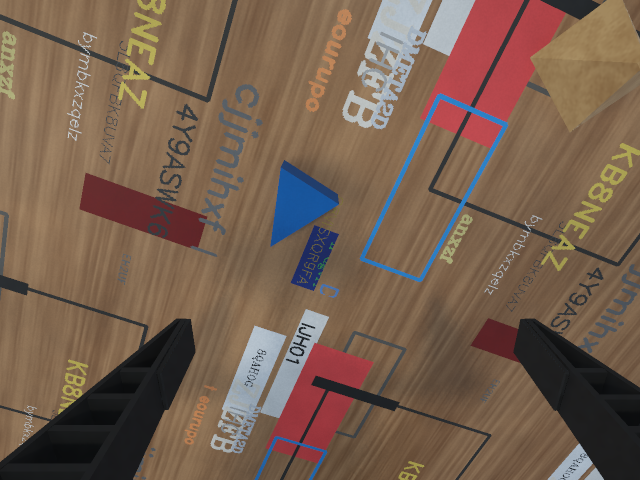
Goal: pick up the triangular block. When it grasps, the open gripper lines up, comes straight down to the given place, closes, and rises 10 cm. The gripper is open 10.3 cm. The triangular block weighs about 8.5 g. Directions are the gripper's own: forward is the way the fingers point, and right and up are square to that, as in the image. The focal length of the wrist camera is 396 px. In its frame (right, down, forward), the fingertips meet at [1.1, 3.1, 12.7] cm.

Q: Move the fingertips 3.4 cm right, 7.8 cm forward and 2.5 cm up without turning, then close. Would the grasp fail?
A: Yes.
